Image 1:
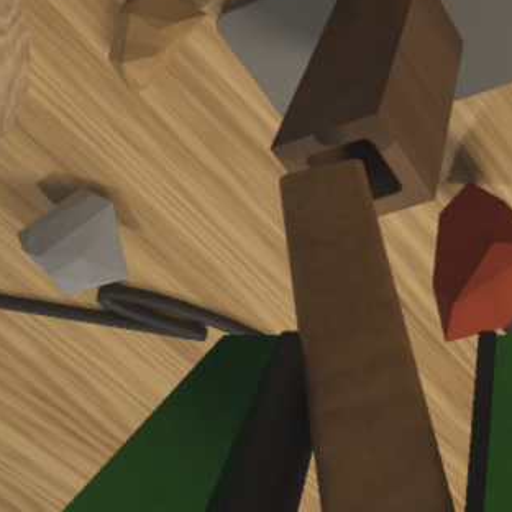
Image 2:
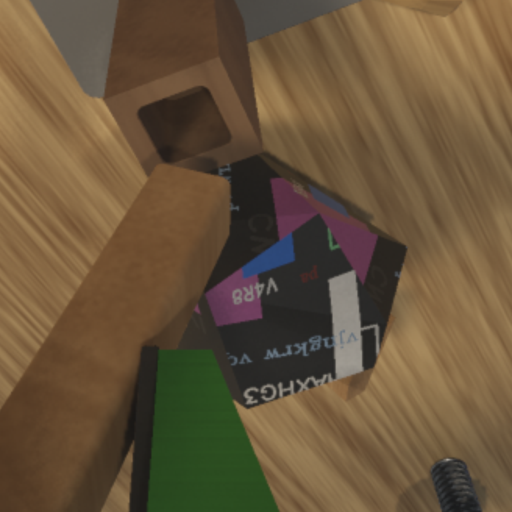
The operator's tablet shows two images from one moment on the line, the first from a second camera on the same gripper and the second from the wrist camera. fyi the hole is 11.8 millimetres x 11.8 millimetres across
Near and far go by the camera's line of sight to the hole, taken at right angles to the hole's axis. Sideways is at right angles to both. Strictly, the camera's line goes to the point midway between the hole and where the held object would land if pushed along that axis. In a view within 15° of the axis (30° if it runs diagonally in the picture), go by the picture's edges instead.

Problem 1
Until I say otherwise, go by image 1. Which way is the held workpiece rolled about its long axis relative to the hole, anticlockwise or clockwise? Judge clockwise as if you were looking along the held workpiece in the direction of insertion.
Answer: Clockwise
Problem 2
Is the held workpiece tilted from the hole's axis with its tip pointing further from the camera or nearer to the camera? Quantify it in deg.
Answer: 9° further
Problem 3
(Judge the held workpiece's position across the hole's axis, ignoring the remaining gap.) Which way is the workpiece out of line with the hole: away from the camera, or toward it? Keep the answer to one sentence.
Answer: It is out of line toward the camera.
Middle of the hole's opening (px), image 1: (353, 174)
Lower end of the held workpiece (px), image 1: (326, 197)
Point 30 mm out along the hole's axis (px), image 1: (303, 338)
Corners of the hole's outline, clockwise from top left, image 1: (301, 158), (368, 137), (404, 190), (340, 210)
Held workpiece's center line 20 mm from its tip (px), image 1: (347, 304)
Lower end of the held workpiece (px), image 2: (192, 201)
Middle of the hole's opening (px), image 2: (185, 126)
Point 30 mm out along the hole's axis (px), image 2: (186, 267)
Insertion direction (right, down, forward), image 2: [-0.02, -0.50, 0.87]
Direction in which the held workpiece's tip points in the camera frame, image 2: [0.34, -0.49, 0.81]
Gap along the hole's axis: 0.0109 m
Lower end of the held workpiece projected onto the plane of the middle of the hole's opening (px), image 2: (191, 156)
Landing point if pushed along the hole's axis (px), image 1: (343, 146)
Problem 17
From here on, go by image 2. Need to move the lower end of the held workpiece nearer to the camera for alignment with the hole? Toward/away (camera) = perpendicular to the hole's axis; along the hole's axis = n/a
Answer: Yes
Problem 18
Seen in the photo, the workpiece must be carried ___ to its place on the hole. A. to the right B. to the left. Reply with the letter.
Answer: B
